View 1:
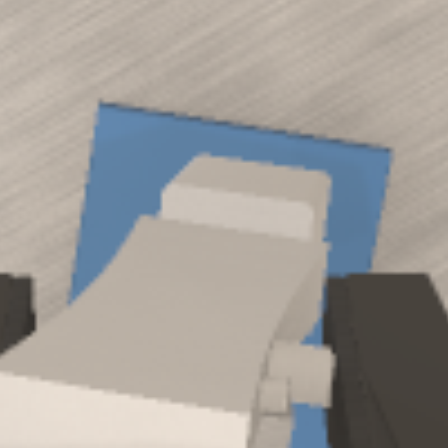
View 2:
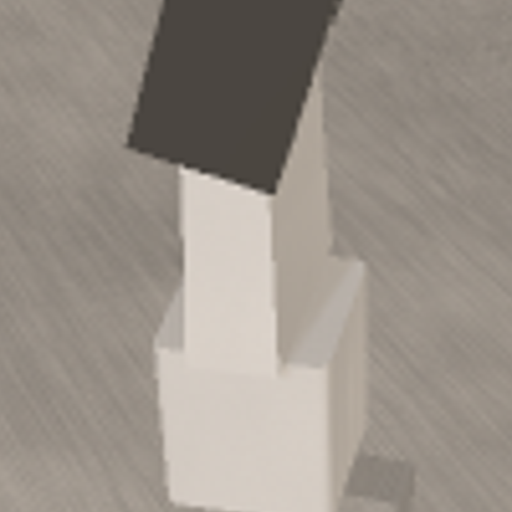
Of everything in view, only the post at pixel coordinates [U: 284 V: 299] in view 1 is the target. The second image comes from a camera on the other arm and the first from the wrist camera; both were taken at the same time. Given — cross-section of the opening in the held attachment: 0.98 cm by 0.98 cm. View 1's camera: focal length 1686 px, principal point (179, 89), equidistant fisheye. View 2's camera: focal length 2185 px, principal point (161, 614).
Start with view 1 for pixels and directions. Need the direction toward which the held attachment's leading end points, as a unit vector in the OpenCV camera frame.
[0.18, -0.13, 0.97]
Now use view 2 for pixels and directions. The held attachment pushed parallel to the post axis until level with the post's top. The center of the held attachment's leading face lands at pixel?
(268, 486)
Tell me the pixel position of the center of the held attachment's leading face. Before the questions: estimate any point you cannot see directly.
(269, 460)
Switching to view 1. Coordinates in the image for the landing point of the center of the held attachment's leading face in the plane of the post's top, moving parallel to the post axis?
(254, 223)
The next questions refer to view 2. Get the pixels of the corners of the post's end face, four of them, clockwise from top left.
(340, 449), (416, 463), (396, 504), (318, 489)
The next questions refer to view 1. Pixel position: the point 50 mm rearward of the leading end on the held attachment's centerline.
(189, 326)
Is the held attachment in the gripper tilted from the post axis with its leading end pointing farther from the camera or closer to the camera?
farther
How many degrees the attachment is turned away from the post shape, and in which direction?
3° counterclockwise
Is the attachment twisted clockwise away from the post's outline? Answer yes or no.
No
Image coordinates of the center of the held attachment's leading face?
(254, 230)
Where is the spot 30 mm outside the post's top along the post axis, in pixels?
(295, 371)
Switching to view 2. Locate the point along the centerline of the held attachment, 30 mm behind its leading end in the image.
(258, 242)
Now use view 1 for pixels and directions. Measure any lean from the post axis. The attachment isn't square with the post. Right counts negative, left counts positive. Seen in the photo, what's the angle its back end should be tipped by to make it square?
-9°
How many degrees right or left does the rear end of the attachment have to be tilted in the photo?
9° right.
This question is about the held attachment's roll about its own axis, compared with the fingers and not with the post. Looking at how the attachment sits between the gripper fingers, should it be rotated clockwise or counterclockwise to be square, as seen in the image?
Counterclockwise
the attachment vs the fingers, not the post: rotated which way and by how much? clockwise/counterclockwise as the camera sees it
clockwise, 6°
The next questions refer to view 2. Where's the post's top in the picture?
(368, 476)
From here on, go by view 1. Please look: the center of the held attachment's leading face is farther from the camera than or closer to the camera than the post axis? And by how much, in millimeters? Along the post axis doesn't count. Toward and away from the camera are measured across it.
closer, 11.5 mm
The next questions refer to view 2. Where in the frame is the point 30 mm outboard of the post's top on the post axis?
(384, 239)
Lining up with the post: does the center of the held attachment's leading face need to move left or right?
right
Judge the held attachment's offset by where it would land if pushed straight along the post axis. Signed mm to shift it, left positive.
-11.4 mm
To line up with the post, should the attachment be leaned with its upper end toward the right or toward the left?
Its upper end should be leaned toward the right.
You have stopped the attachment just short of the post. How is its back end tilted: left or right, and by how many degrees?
Left, 4°
